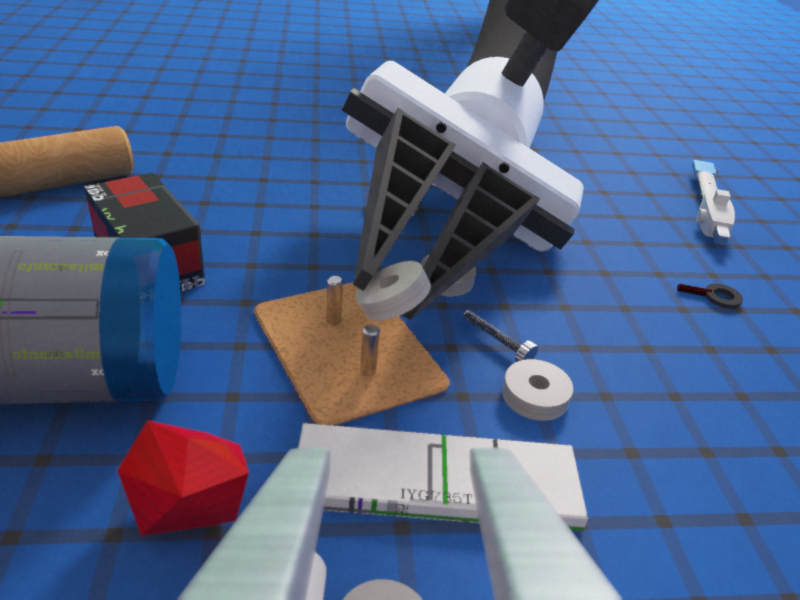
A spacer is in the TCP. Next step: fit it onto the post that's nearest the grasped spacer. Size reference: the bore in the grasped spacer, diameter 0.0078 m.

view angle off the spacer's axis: 65.0°
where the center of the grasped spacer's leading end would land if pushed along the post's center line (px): [394, 329]
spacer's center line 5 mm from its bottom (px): [391, 287]
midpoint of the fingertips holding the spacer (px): [386, 294]
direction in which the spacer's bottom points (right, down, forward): [0.41, 0.81, 0.42]
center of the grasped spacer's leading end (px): [397, 299]
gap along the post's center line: 13.1 mm
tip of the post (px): [371, 328]
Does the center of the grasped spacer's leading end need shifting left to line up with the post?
yes
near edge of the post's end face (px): [371, 332]
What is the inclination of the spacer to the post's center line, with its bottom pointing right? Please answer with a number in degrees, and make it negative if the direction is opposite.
29.7
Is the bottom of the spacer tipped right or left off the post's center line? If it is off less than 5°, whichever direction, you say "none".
right
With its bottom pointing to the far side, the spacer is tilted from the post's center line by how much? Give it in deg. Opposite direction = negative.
-7.9
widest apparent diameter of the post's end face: 13 px
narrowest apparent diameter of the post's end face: 8 px
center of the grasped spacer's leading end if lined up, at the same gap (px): [373, 298]
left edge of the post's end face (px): [364, 328]
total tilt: 30.7°
